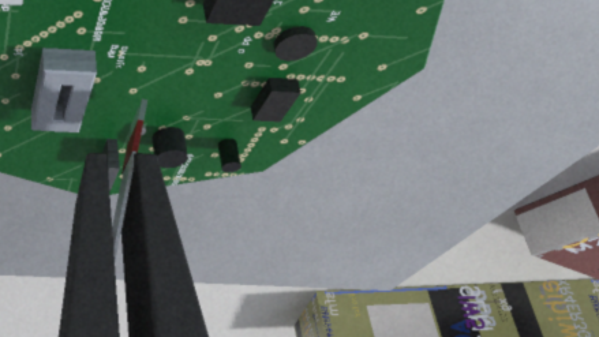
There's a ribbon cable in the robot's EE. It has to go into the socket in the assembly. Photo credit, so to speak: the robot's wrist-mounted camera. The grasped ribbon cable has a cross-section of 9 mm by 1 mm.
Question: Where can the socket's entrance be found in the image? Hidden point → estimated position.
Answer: (62, 104)
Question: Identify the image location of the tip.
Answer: (139, 112)
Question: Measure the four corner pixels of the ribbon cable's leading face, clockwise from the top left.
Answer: (142, 98), (147, 100), (136, 125), (131, 124)
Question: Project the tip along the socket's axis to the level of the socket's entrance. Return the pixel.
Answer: (138, 107)
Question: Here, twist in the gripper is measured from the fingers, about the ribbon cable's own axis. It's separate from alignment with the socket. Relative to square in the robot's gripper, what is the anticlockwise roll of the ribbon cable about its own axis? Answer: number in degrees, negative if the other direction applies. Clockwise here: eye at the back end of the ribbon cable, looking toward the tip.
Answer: -1
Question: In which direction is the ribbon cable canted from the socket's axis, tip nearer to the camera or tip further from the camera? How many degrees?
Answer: Nearer, 5°
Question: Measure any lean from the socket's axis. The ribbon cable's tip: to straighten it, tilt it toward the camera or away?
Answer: Away, by 5°.
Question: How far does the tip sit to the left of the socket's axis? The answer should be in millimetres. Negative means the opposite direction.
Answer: -13.0
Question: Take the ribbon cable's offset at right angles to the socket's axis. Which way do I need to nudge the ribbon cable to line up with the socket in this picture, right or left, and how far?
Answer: Left, 13.0 mm
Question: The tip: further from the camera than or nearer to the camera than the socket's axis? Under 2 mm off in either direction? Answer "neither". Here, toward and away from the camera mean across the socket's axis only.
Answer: Further
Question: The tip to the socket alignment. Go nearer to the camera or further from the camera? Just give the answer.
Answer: Nearer
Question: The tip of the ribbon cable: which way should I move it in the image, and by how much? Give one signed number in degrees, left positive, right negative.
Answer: 14°
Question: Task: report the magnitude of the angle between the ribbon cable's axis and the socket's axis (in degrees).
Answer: 15°
